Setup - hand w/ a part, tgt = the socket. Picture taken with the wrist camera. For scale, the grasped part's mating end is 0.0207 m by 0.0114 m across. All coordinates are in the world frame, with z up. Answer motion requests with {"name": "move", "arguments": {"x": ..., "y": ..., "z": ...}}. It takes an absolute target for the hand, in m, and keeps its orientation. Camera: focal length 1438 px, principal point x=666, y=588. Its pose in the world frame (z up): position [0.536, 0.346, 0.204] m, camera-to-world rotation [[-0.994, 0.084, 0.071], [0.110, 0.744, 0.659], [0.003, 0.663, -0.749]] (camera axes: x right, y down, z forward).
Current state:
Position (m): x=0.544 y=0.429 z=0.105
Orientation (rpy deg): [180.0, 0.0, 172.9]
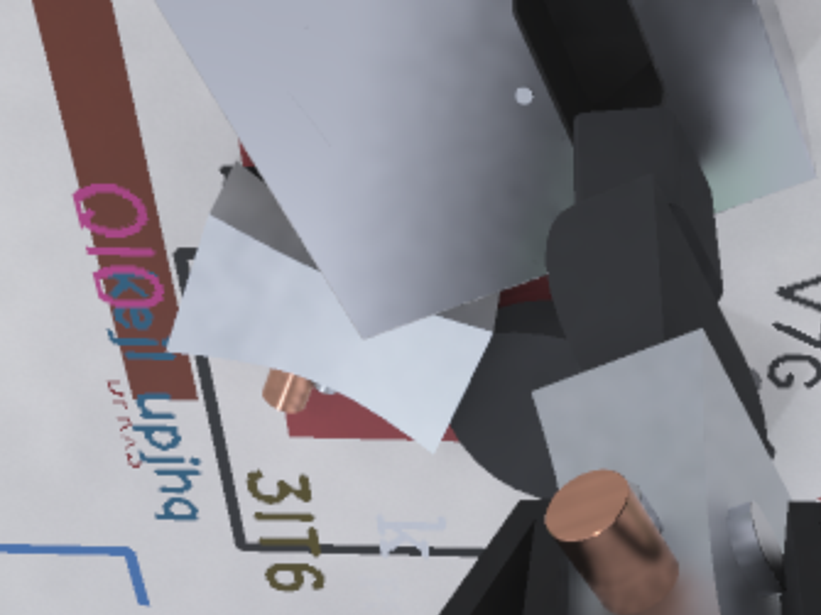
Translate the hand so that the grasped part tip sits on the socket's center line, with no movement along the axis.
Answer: {"name": "move", "arguments": {"x": 0.549, "y": 0.418, "z": 0.105}}
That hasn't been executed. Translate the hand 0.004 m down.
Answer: {"name": "move", "arguments": {"x": 0.544, "y": 0.429, "z": 0.101}}
